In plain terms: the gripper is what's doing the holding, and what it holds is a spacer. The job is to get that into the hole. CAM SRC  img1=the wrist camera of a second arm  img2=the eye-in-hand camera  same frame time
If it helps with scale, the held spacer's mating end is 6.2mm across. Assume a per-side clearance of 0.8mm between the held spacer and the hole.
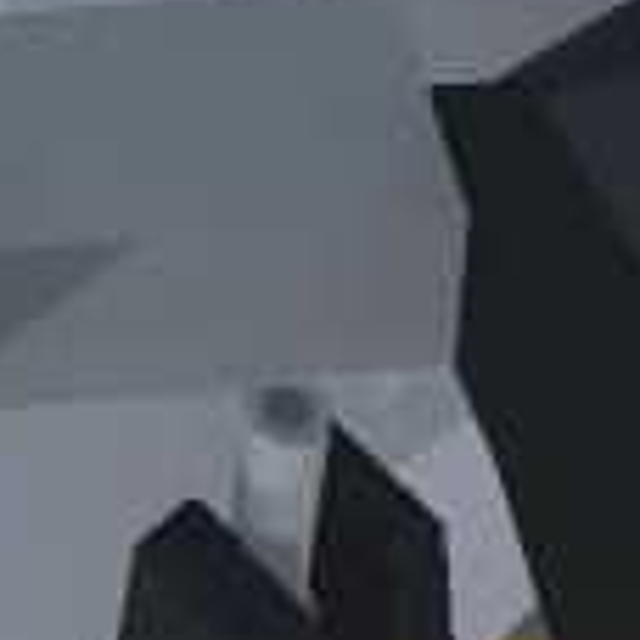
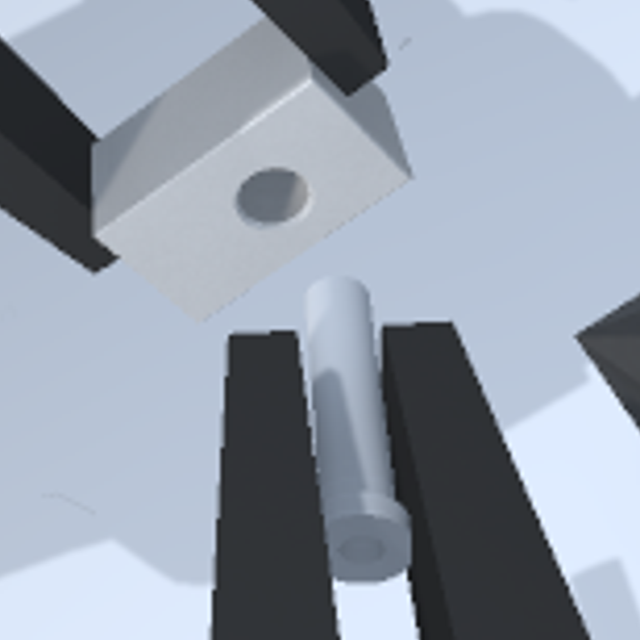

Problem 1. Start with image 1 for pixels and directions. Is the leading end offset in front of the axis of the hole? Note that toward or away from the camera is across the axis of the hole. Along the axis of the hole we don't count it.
no
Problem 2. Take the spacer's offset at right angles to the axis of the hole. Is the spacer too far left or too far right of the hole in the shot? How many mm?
Right, 4.6 mm
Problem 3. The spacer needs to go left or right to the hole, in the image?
Left
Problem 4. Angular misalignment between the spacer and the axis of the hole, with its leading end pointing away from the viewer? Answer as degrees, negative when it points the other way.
4.1
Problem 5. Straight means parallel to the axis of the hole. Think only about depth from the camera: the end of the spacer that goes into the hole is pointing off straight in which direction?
Away from the camera
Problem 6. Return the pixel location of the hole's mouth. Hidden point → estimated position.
(222, 256)
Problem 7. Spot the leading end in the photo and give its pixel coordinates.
(287, 407)
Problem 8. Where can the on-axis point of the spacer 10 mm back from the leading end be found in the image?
(277, 492)
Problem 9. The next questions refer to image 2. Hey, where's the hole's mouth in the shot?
(274, 199)
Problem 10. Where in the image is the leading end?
(337, 299)
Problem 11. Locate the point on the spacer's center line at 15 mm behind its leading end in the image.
(350, 429)
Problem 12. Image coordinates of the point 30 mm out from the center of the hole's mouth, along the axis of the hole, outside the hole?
(318, 424)
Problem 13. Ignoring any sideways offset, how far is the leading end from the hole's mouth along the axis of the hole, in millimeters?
18.1 mm
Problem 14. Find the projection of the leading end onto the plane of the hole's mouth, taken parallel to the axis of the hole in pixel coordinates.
(308, 176)
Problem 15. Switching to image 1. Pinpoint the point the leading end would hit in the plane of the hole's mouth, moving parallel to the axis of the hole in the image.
(290, 250)
